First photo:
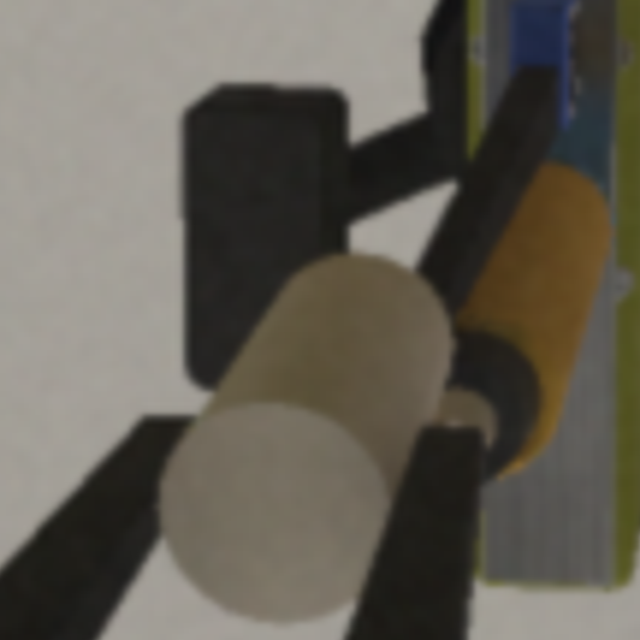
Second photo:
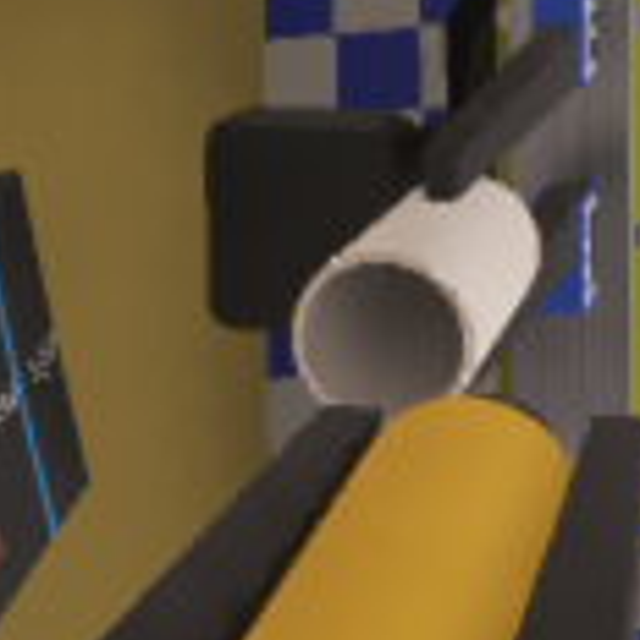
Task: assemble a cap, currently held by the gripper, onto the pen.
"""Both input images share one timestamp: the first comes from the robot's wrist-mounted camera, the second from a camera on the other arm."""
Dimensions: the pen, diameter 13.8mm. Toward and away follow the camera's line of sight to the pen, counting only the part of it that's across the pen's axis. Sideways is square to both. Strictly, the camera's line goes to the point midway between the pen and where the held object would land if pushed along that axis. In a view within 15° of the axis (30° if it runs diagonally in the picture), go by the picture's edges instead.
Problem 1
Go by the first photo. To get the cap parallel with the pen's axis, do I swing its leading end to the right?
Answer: Yes
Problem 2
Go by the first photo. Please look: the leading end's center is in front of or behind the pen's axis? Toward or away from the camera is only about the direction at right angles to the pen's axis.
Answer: In front
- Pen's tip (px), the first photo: [450, 444]
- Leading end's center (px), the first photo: [360, 342]
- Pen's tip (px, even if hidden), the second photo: [497, 441]
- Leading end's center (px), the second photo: [382, 341]
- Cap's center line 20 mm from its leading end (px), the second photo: [421, 297]
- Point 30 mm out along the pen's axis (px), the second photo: [539, 350]
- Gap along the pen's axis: 5 mm
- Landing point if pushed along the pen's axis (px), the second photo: [372, 355]
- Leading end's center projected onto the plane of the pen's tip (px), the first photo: [368, 329]
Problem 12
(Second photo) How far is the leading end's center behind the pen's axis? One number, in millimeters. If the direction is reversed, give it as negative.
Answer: -1
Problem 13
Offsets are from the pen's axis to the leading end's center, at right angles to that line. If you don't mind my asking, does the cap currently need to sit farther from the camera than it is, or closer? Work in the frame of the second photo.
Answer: farther
